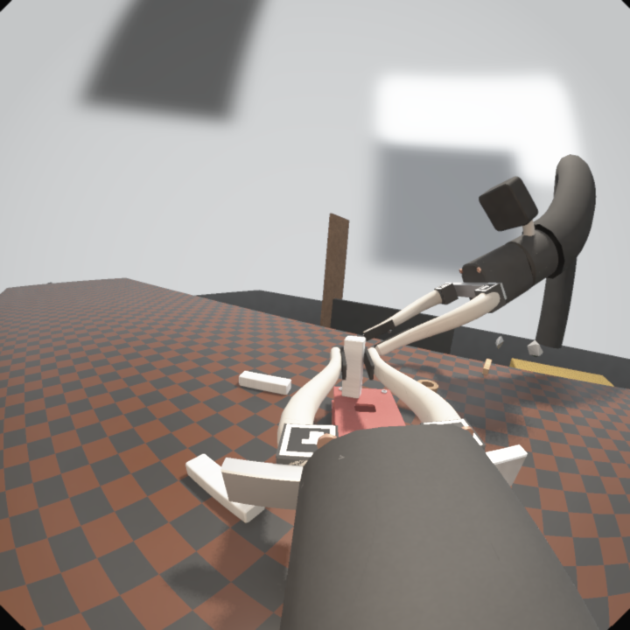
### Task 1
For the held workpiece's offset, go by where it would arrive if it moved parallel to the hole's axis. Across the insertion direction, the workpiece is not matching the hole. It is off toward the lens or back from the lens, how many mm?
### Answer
Back from the lens, 11.0 mm.
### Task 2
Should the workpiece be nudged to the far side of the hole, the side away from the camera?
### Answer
No
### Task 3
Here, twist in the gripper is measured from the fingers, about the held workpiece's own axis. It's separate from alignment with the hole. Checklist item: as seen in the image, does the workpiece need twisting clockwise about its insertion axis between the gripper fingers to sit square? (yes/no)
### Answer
No
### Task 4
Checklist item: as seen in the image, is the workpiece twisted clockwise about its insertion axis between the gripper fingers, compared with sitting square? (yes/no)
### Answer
Yes
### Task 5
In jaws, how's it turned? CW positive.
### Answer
+18.2°
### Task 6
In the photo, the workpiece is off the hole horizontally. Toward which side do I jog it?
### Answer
The right side
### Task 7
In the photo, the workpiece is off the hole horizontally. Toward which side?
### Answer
The left side
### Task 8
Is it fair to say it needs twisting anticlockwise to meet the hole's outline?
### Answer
Yes
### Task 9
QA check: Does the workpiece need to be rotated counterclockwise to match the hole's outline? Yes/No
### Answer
Yes
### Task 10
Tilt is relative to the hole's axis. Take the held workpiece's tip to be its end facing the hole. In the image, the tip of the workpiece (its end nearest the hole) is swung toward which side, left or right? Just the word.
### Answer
right
